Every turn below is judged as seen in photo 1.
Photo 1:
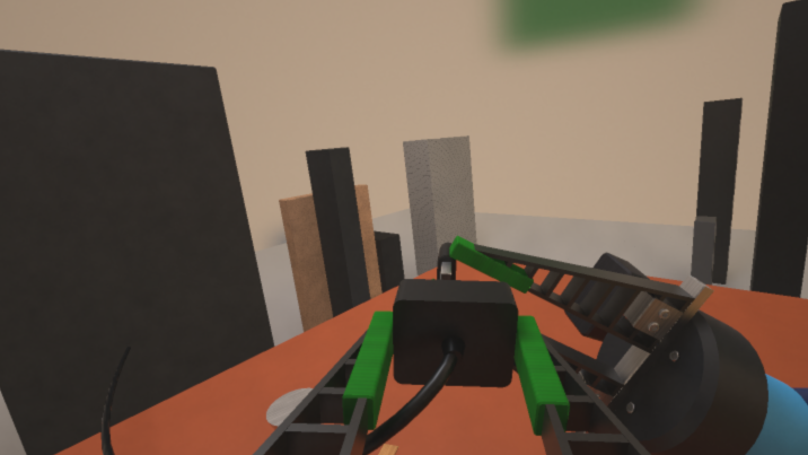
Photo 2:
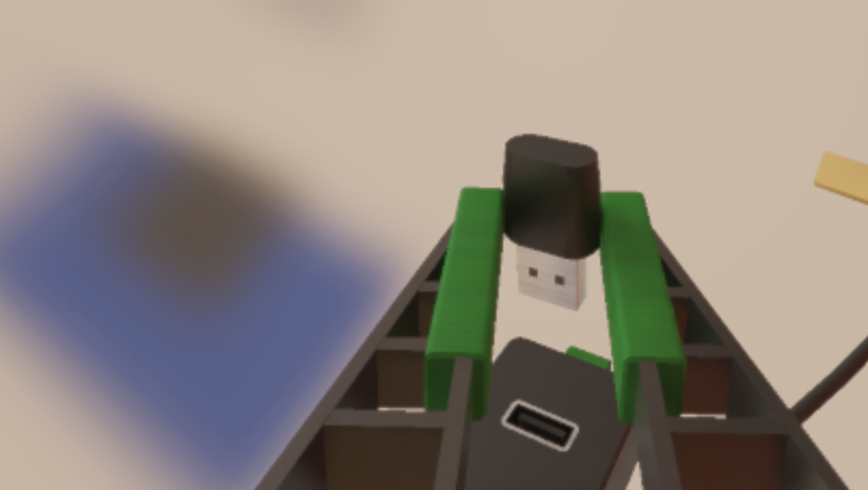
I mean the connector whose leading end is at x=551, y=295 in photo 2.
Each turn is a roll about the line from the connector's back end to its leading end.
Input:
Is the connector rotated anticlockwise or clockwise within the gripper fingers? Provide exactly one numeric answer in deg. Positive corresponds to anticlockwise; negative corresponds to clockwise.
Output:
26
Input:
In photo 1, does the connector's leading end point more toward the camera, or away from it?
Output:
toward
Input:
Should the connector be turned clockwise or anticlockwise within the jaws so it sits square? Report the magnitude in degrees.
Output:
clockwise, 26°
